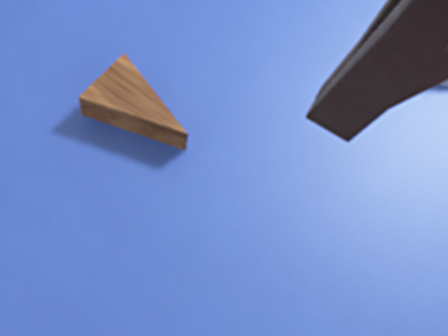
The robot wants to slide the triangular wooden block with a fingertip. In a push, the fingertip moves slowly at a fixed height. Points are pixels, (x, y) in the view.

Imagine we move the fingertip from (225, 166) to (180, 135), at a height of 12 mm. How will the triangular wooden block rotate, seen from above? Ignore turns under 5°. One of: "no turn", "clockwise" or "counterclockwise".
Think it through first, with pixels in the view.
In the view, it goes mostly left.
The center of mass is at (130, 102).
The push's line passes through the center of mass.
Pushing left, through the center of mass, slides it with almost no turn.
Answer: no turn
